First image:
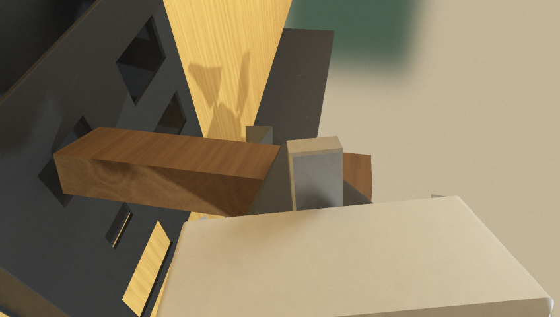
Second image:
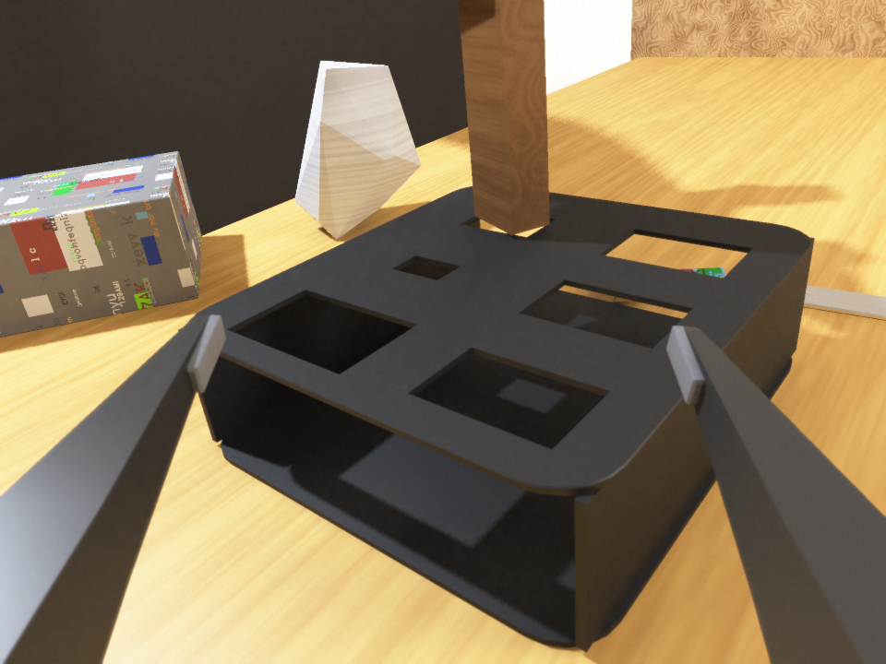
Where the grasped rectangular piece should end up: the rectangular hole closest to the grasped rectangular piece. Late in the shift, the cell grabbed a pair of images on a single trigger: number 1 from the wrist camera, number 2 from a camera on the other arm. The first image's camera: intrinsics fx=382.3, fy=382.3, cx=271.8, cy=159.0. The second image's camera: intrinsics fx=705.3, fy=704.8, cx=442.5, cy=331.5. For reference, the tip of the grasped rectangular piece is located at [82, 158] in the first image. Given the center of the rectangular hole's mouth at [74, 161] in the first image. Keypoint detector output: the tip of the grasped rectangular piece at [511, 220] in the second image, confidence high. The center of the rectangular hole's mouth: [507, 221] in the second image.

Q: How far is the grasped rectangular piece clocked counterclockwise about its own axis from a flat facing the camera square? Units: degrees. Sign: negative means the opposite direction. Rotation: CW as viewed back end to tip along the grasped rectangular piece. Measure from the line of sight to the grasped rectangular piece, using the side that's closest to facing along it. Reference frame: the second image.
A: 31

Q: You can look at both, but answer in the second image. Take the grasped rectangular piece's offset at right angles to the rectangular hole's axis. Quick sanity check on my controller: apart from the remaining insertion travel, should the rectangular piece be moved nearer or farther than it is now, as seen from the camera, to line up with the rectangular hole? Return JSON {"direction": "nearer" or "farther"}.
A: {"direction": "farther"}

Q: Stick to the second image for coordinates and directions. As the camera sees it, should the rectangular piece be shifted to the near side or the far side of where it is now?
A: the far side

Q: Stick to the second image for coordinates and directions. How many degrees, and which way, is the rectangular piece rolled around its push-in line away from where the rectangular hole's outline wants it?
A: 24° clockwise.

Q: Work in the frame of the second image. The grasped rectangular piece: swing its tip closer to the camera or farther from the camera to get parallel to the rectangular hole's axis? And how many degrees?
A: 0°

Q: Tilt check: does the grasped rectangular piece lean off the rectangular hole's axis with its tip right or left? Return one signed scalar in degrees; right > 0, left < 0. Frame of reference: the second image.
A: 0

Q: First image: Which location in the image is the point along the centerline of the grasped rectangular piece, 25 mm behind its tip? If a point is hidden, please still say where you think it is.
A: [134, 164]

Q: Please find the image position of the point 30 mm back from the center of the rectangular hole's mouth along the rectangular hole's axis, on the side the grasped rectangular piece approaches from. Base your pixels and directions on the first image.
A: [137, 168]

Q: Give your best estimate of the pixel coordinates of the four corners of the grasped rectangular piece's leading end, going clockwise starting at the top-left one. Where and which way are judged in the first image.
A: [52, 153], [99, 126], [106, 161], [63, 193]

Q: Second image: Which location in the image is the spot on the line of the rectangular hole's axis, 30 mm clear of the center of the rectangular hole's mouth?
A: [503, 151]

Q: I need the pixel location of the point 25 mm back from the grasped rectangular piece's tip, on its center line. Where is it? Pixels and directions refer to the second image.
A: [508, 161]

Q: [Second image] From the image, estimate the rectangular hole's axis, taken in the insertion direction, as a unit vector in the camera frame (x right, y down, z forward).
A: [0.10, 0.87, 0.48]

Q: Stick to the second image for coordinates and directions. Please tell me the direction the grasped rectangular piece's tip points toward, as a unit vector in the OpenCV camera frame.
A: [0.10, 0.87, 0.48]

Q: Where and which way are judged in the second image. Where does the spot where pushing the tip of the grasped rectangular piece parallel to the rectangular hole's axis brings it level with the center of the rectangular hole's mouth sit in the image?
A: [511, 223]

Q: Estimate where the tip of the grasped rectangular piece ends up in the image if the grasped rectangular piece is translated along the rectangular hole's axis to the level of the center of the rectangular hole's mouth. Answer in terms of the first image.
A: [79, 157]

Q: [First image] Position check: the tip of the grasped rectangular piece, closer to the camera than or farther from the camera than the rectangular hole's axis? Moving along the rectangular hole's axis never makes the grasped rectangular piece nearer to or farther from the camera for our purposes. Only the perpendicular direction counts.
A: farther

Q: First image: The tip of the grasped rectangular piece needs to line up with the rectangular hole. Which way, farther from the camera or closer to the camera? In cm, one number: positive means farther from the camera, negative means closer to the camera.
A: -0.3
